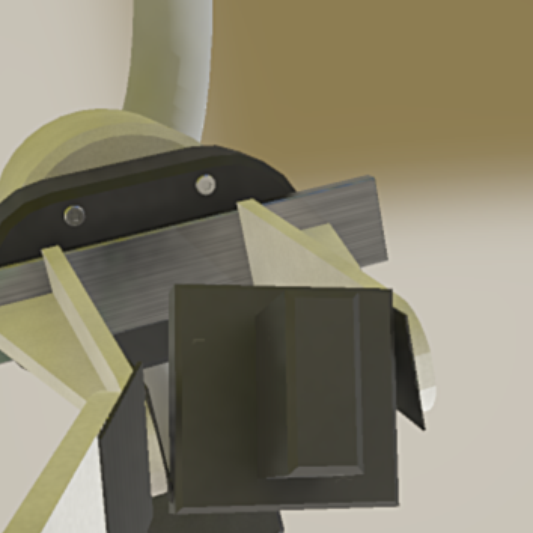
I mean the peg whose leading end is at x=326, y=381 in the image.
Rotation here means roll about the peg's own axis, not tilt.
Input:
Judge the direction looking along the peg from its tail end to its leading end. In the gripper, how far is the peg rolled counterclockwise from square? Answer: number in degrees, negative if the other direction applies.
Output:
16
